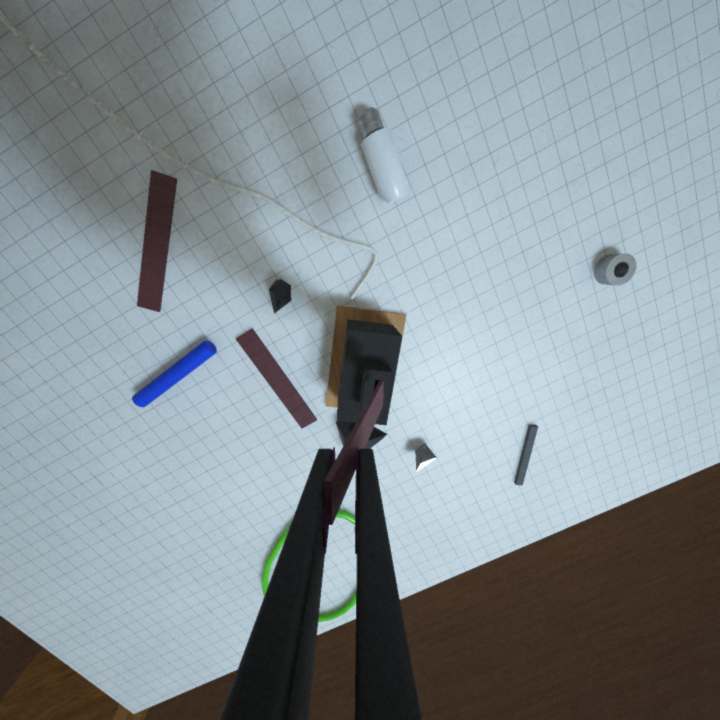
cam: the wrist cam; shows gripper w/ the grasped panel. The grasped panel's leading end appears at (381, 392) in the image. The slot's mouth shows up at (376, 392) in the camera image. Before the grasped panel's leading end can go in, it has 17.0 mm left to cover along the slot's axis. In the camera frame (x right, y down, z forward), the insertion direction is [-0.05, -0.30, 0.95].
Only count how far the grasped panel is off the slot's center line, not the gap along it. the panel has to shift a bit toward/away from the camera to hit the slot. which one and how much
away, 6.7 mm

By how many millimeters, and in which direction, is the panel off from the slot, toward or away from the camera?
6.7 mm toward the camera

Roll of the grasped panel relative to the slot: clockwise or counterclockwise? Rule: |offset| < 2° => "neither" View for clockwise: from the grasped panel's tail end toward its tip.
counterclockwise

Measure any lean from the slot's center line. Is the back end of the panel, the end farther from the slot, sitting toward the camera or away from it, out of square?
Toward the camera

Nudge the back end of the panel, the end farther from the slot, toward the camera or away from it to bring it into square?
Away from it

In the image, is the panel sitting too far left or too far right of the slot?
Right

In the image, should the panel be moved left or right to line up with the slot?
Left

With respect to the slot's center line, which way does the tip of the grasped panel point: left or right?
right

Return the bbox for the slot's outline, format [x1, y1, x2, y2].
[371, 379, 380, 404]

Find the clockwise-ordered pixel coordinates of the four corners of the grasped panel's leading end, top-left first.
(380, 379), (383, 379), (383, 405), (379, 404)

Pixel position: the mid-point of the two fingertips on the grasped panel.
(345, 457)

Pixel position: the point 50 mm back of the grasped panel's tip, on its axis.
(361, 435)

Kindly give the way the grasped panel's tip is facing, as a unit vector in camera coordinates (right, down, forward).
[0.24, -0.26, 0.94]

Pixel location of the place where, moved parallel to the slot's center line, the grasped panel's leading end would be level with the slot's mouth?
(378, 381)
